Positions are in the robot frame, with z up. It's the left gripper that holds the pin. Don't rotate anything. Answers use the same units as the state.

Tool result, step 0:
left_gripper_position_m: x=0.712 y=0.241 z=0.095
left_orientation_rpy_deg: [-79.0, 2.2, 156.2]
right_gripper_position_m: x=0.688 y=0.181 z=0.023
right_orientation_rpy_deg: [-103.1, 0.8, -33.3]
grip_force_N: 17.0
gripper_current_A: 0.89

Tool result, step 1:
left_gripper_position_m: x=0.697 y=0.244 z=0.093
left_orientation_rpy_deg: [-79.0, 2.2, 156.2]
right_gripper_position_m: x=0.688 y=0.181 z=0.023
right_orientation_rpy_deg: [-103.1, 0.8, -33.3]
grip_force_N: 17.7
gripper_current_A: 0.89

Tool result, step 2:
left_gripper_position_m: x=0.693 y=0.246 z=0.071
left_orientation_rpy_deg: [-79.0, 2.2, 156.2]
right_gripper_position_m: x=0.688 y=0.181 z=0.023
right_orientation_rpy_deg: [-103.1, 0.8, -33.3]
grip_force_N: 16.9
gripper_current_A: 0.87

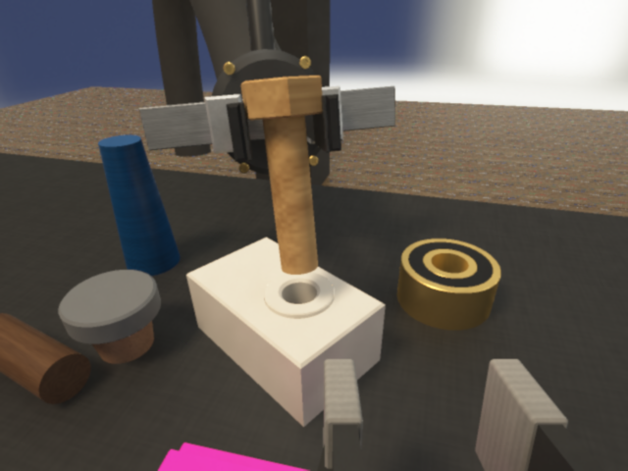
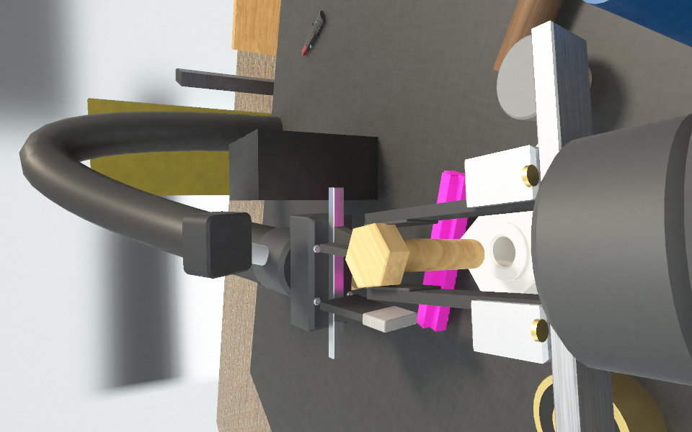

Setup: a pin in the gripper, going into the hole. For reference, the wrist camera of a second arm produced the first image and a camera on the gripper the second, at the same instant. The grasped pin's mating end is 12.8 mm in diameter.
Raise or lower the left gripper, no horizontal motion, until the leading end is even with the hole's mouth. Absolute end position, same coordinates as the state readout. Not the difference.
x=0.693 y=0.246 z=0.058
